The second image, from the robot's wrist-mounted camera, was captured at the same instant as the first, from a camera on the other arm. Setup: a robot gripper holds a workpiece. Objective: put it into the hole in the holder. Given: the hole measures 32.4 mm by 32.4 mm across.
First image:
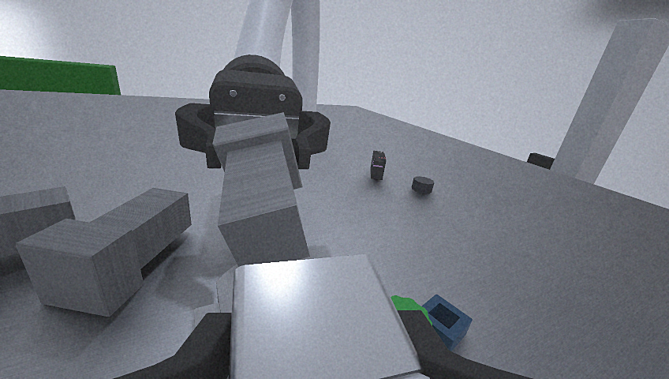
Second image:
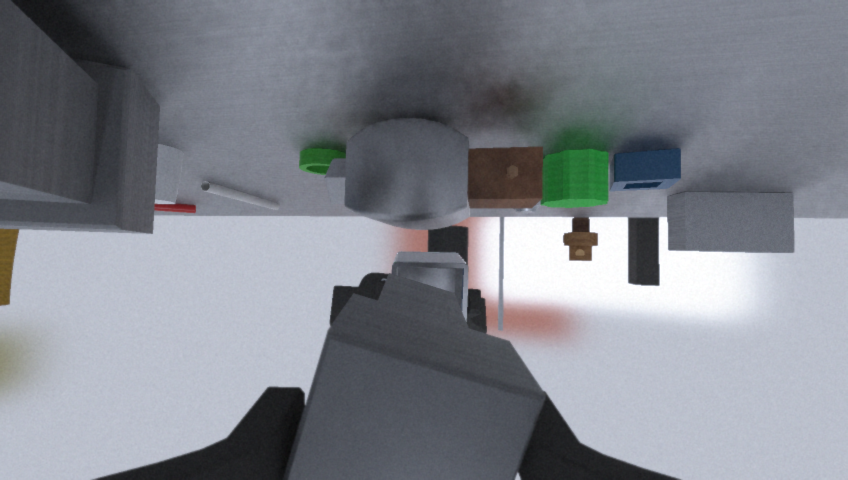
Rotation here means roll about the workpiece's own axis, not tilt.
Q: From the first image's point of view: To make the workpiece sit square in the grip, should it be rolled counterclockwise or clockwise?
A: clockwise

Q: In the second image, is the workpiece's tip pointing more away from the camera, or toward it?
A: away

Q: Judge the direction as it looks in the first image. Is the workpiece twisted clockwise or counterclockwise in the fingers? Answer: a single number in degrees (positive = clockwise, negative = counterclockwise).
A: -16

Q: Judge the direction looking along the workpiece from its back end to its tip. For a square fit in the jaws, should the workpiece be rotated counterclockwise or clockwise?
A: counterclockwise

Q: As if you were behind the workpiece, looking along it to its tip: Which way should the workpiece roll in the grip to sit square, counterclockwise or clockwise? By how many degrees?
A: 16 deg counterclockwise
